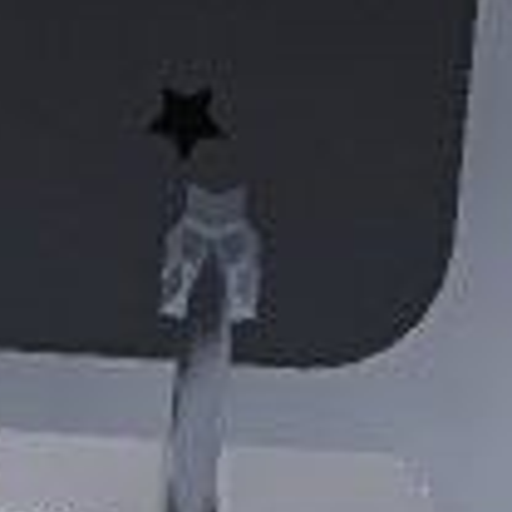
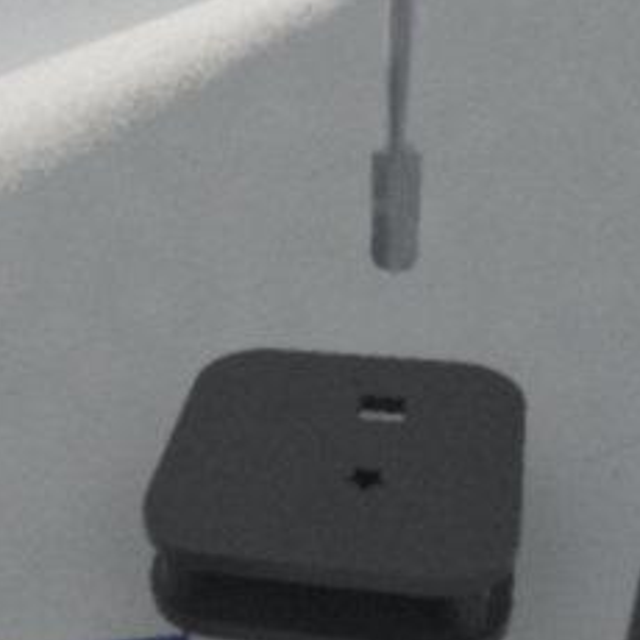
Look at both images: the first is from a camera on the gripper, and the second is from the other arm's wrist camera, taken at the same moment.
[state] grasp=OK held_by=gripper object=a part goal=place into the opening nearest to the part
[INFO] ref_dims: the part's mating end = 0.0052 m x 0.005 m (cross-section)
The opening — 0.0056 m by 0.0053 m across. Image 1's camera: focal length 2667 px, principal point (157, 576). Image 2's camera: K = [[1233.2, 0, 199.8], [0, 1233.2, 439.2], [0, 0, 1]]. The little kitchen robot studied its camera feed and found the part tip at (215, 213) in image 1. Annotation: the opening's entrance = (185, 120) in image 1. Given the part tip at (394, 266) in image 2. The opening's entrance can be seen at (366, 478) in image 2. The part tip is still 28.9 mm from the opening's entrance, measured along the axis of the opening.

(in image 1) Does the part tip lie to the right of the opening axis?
Yes
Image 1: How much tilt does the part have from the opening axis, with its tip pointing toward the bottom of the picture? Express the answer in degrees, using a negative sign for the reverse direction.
-3.0
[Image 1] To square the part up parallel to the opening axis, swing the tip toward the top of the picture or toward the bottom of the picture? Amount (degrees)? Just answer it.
Down, 3.0°
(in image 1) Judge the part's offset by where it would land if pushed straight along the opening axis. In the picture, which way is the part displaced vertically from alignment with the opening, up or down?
Up
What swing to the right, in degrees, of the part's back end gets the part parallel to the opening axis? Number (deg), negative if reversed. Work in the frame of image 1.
0.2
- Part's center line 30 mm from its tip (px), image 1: (199, 415)
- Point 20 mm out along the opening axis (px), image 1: (175, 198)
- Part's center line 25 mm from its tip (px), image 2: (400, 48)
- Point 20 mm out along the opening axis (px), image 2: (368, 340)
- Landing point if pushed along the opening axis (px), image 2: (387, 472)
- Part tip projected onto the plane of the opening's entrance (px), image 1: (224, 98)
